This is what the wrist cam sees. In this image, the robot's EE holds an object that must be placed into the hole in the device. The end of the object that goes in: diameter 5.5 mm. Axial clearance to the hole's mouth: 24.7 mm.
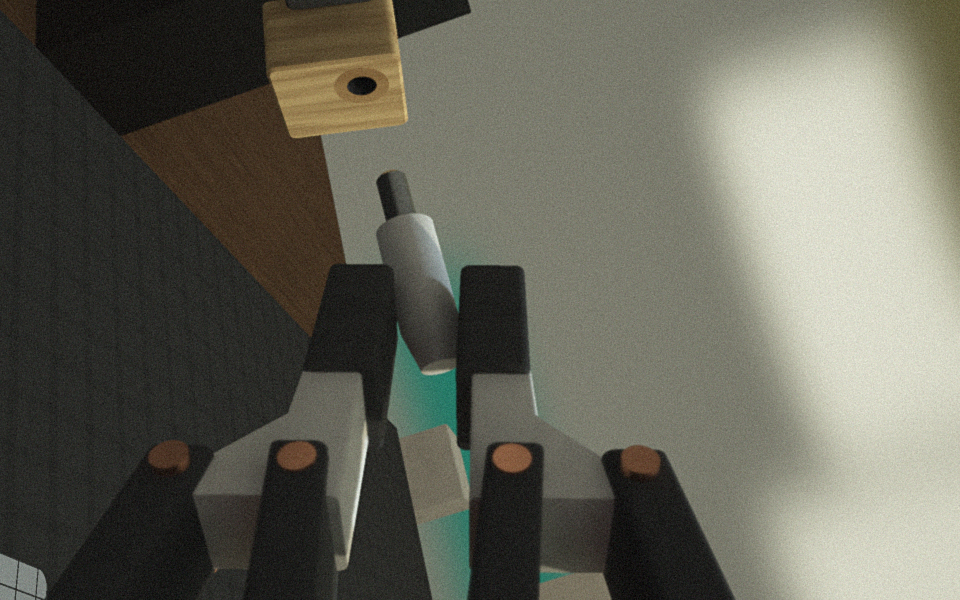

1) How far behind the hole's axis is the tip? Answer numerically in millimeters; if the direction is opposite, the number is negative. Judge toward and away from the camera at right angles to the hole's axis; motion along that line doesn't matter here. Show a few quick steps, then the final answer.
Tip at (390,175), hole at (361,85)
Gap along the axis ≈ 24.7 mm
Pushed straight in, it lands at (375,65)
Its miss has a component of 19.4 px toward the viewer
Scale that way ≈ 3.41 px/mm
Offset = 19.4 / 3.41 = 5.7 mm
Final answer: -5.7
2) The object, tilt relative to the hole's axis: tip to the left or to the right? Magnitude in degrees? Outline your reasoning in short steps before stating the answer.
Tip at (390,175)
30 mm back along its center line: (430,328)
If it were straight, that would be at (410,331)
The difference has a component of 20.5 px to the right
At about 6.13 px/mm, that's 20.5 / 6.13 = 3.3 mm
Its tail end leans asin(3.3 / 30) = 6° that way, so its tip points to the left
Final answer: Left, 6°
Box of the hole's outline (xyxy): [347, 76, 376, 95]
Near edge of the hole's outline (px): (360,76)
